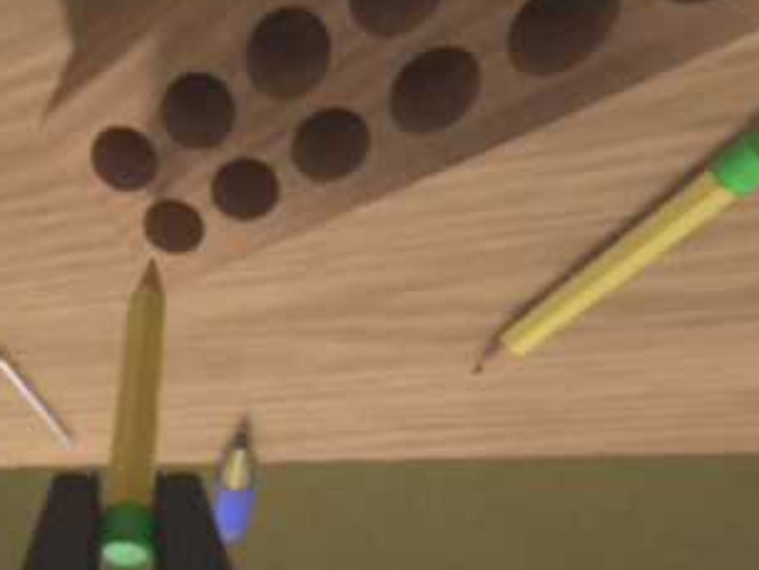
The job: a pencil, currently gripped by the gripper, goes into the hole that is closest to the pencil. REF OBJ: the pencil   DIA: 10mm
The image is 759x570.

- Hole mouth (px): (173, 228)
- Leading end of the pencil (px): (152, 260)
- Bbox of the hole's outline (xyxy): [142, 199, 205, 254]
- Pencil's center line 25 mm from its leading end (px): (146, 327)
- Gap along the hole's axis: 7.8 mm
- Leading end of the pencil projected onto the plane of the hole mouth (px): (158, 239)
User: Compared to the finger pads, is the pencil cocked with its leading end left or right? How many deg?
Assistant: Right, 5 degrees
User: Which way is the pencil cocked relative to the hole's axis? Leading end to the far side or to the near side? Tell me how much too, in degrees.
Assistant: Far side, 7 degrees
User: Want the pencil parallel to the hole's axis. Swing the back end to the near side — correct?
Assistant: No
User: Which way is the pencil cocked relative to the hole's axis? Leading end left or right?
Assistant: Left
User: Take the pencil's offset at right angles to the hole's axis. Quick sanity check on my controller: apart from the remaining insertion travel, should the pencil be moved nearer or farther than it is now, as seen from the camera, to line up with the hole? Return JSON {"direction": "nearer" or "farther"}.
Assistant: {"direction": "nearer"}
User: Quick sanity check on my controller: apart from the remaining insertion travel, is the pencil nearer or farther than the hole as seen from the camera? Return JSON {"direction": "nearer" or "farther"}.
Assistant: {"direction": "farther"}
